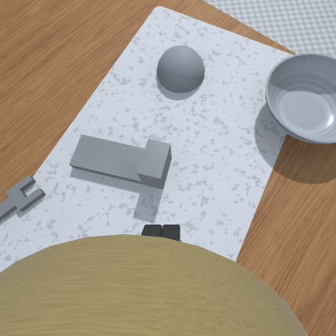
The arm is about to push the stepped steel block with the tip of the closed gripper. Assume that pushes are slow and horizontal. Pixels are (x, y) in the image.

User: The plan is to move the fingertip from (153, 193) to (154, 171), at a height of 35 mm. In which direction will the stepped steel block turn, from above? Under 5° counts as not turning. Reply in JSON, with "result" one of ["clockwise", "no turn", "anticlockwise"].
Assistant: {"result": "anticlockwise"}
